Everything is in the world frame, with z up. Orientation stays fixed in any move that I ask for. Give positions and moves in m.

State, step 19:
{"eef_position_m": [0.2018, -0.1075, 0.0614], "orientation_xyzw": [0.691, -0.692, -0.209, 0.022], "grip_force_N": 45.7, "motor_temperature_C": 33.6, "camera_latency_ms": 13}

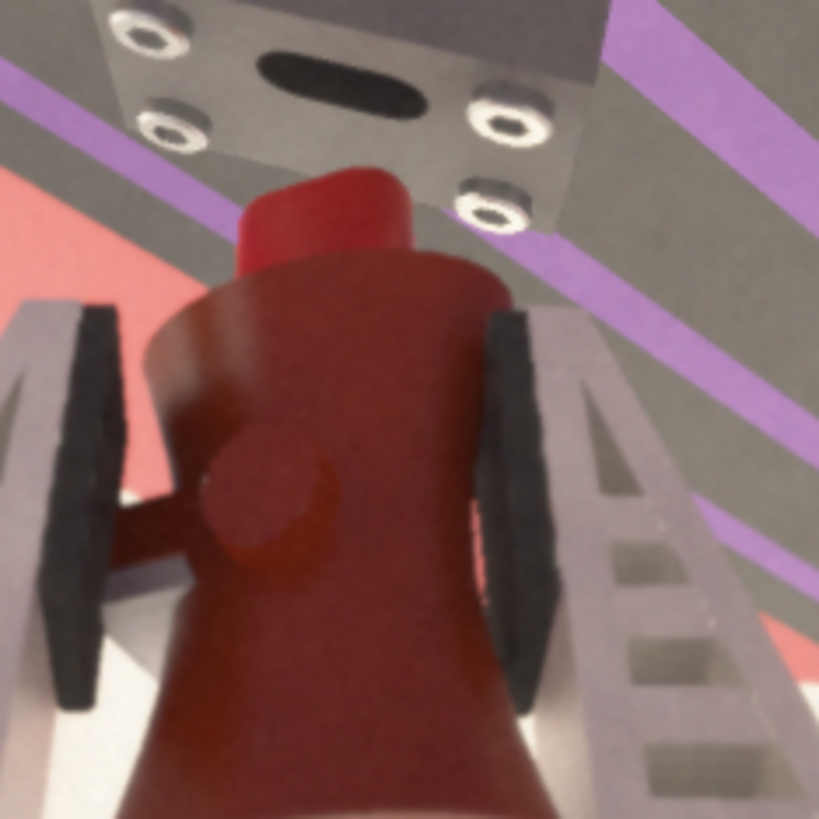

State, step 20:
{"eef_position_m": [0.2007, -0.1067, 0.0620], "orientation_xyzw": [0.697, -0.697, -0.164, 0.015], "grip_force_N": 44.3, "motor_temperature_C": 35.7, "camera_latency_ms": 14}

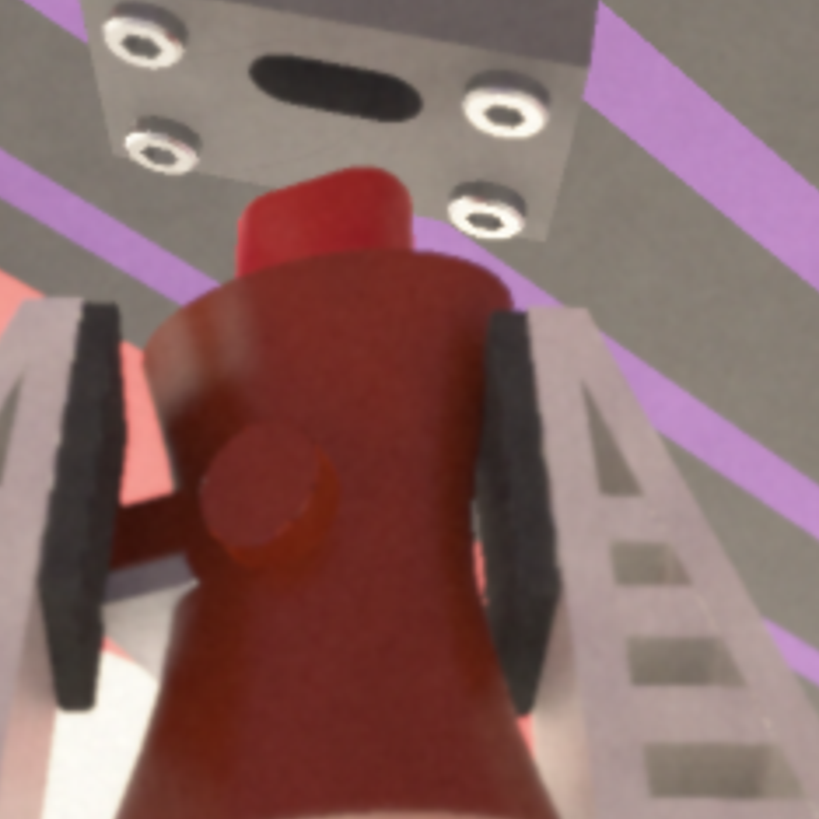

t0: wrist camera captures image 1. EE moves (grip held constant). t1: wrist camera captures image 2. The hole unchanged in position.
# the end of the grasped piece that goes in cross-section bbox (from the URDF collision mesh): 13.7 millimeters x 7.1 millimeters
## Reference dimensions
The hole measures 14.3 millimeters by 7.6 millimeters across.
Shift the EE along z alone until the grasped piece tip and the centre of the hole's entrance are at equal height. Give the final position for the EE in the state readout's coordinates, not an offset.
[0.2007, -0.1067, 0.0524]

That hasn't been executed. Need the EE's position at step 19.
[0.2018, -0.1075, 0.0614]
